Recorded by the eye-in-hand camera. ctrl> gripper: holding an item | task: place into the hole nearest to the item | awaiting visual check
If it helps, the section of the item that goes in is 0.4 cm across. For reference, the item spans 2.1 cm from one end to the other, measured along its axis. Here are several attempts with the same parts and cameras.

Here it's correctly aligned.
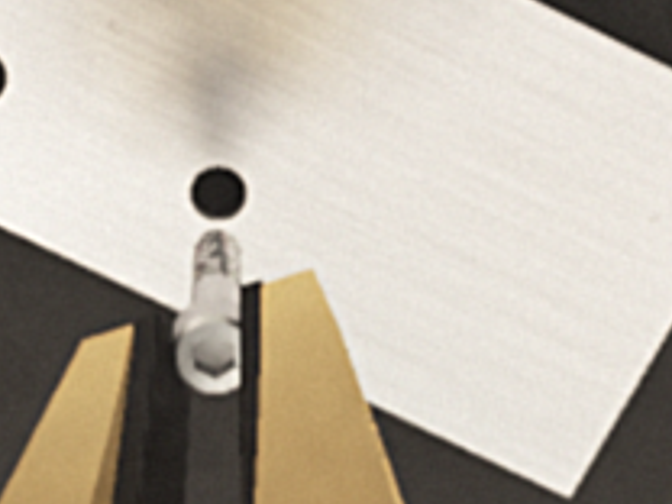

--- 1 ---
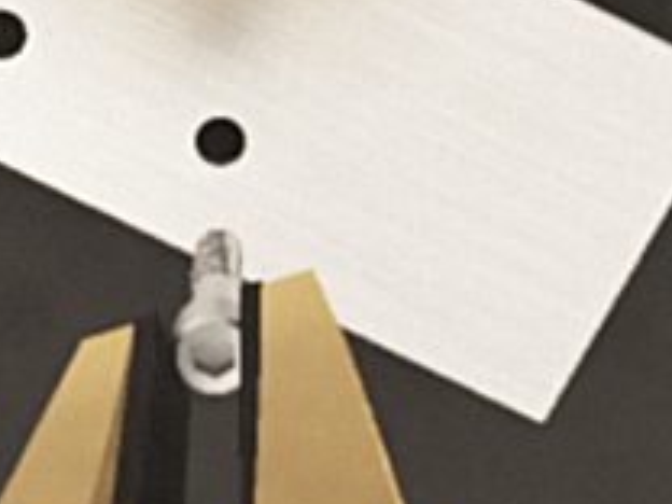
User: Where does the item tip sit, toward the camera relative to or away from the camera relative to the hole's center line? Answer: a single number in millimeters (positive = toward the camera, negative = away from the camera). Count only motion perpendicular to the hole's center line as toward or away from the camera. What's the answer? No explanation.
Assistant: 0.0
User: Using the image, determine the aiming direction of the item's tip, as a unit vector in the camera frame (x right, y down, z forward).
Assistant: [0.02, -0.19, 0.98]

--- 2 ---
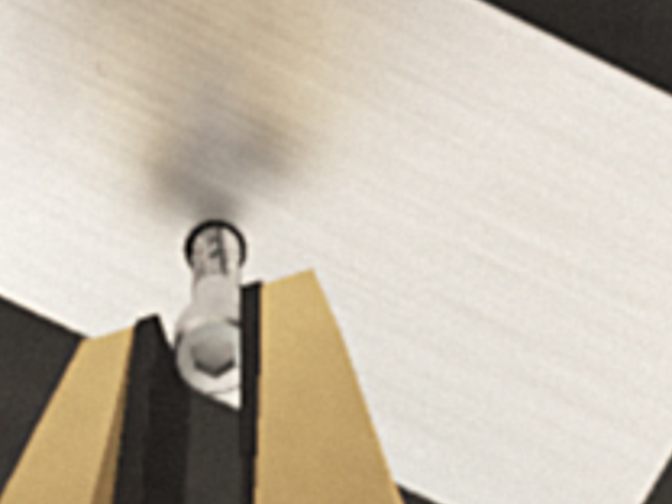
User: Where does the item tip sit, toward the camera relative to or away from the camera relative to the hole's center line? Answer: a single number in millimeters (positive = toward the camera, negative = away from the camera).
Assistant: 0.1
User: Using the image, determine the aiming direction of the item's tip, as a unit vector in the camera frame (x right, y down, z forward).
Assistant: [0.01, -0.18, 0.98]
